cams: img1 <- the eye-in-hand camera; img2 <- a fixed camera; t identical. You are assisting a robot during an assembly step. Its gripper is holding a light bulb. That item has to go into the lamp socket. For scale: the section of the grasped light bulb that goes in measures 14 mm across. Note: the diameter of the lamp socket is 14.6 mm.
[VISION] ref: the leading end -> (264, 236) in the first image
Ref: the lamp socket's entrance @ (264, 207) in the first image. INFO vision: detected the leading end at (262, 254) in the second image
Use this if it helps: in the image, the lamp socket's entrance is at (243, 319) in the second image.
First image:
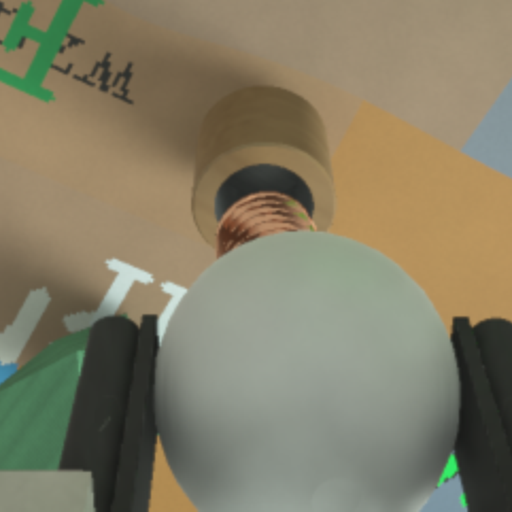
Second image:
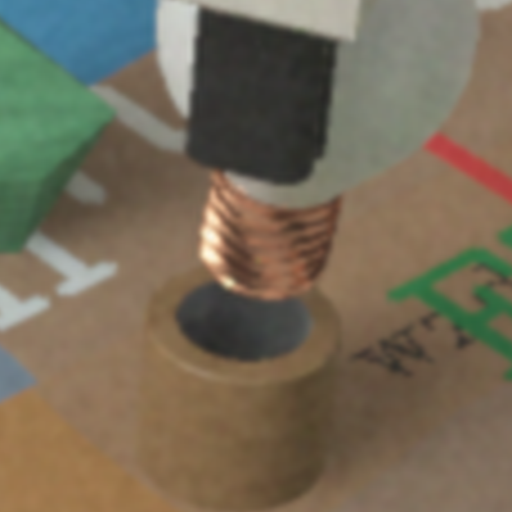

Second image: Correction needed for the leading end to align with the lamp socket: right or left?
left
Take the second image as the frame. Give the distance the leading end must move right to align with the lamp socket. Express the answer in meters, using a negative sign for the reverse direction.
-0.001
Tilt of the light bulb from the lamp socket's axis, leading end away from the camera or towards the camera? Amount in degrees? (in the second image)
away, 9 degrees
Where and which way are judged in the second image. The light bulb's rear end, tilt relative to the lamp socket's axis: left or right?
right
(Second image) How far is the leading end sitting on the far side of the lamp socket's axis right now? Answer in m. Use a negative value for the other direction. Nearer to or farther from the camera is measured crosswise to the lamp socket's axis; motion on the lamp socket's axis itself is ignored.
0.000
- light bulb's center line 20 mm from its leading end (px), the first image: (287, 319)
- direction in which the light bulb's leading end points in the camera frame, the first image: [-0.13, -0.26, 0.96]
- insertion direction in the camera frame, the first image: [-0.01, -0.38, 0.92]
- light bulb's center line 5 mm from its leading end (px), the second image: (270, 220)
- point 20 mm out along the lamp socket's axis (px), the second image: (259, 165)
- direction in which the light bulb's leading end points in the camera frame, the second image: [-0.08, 0.63, 0.77]
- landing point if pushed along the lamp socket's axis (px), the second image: (255, 322)
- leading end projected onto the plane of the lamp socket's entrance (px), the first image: (263, 199)
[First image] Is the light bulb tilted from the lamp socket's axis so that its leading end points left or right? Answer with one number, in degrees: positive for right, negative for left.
-7
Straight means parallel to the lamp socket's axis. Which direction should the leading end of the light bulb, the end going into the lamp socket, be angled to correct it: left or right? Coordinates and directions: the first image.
right
